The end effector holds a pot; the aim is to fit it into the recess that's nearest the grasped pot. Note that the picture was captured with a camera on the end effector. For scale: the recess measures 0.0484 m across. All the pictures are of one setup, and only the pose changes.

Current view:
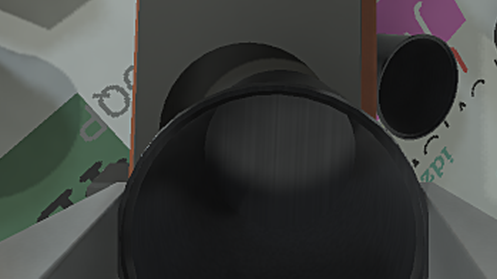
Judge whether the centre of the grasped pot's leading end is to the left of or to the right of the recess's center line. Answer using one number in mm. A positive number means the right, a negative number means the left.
9.2
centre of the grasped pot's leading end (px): (280, 148)
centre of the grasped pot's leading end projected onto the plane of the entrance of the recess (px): (281, 137)

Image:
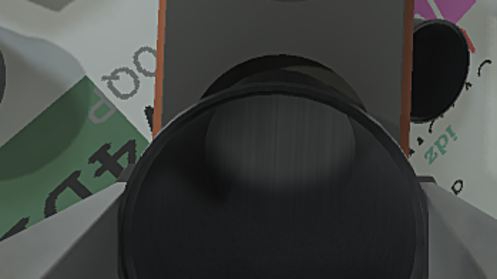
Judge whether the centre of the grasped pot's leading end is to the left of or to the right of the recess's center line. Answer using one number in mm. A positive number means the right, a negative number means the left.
0.0
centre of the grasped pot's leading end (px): (280, 148)
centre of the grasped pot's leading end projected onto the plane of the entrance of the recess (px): (280, 148)

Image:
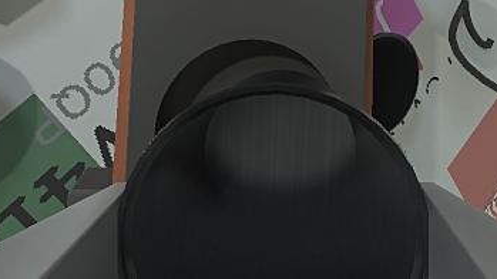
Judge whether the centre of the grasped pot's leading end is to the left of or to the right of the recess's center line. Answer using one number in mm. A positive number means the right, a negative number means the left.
7.6
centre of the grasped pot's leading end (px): (280, 148)
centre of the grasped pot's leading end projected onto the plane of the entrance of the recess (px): (279, 144)

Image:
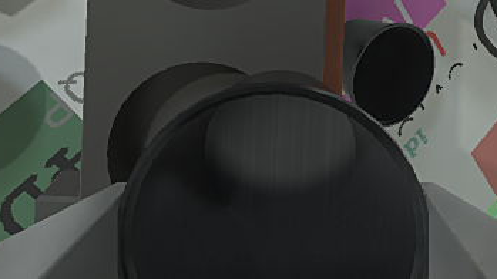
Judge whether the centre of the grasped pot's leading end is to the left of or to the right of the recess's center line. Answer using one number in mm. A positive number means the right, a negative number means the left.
19.5
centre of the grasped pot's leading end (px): (280, 148)
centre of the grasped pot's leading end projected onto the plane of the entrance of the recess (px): (280, 148)

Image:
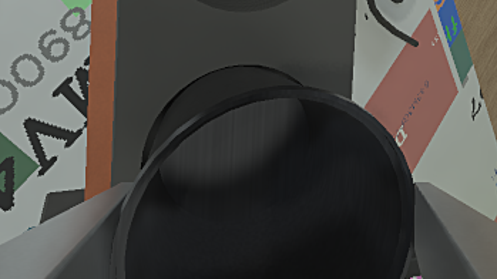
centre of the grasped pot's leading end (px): (236, 144)
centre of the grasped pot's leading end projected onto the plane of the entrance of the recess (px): (235, 144)

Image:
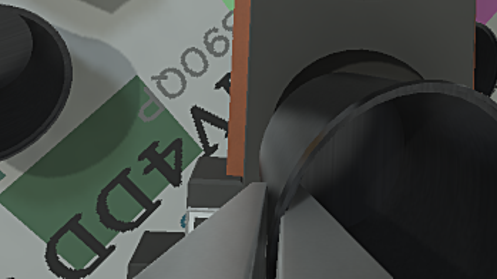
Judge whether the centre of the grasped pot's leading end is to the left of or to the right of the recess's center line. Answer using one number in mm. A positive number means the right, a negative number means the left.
-6.6
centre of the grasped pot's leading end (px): (335, 152)
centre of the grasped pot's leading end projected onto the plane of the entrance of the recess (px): (333, 134)

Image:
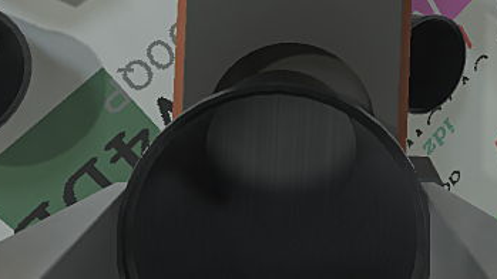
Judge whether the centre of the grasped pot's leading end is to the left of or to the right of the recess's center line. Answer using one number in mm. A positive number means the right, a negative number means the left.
-2.1
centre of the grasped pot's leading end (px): (281, 148)
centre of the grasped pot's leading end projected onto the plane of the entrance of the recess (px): (282, 123)

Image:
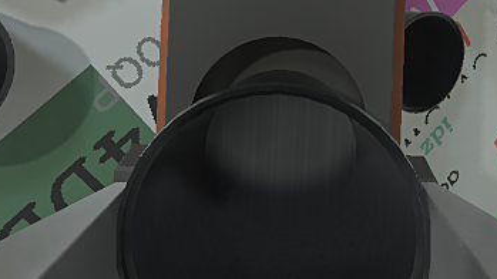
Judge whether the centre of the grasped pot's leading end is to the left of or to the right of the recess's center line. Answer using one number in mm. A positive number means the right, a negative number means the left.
1.2
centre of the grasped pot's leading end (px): (280, 148)
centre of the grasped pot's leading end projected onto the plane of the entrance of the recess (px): (281, 134)
